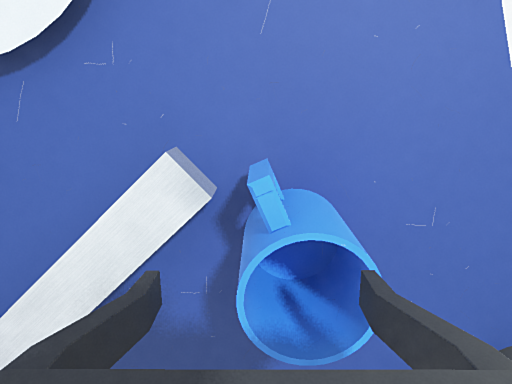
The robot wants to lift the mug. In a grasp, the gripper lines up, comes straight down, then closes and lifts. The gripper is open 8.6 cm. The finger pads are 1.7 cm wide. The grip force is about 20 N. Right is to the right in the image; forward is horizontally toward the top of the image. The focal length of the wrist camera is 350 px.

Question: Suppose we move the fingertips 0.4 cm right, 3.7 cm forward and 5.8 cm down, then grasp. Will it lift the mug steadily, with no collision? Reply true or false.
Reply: true

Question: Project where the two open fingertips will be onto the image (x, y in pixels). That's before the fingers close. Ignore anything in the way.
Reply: (191, 177) and (343, 176)
